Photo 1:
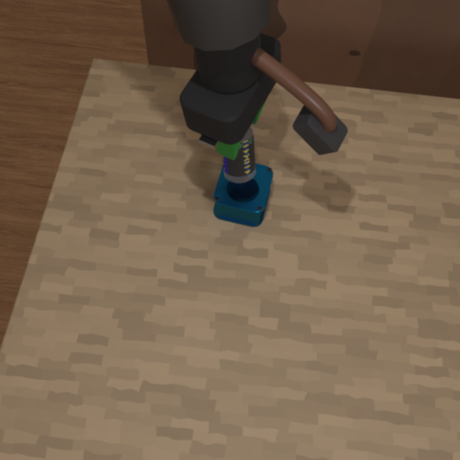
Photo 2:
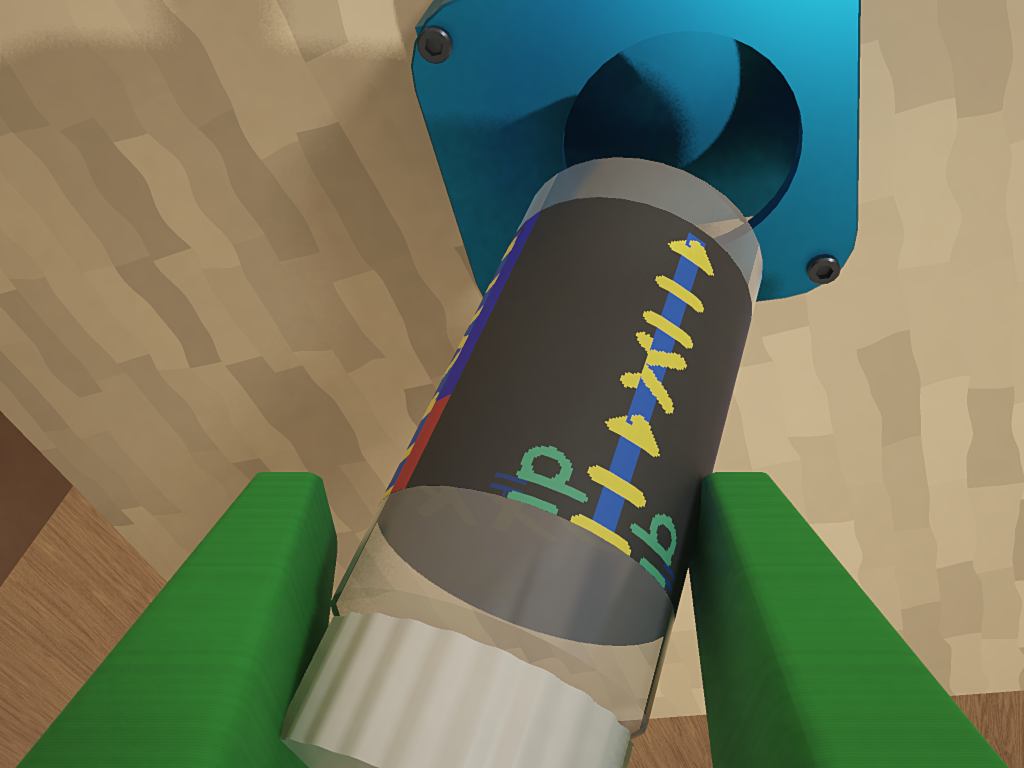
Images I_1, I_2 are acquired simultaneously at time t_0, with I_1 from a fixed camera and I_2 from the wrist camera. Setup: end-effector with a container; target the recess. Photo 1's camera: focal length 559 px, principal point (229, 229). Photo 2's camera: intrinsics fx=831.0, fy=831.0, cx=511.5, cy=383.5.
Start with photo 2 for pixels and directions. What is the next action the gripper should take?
Tilt the container's back end 15° right and 13° closer to the camera, pivoting on its leading end. Move the container 5.8 mm right and 6.3 mm closer to the camera. Then push it straight in.
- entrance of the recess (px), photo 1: (242, 188)
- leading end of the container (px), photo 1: (240, 174)
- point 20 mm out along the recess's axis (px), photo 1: (243, 178)
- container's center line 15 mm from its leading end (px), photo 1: (239, 163)
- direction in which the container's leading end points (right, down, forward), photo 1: [0.08, 0.73, 0.68]
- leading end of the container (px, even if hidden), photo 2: (642, 247)
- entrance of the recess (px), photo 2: (679, 153)
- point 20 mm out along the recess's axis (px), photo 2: (683, 215)
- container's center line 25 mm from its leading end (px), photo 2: (592, 379)
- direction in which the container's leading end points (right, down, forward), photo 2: [0.34, -0.77, 0.54]
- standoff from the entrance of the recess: 17.1 mm
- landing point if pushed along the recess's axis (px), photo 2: (642, 193)
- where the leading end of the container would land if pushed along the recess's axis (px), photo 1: (239, 183)
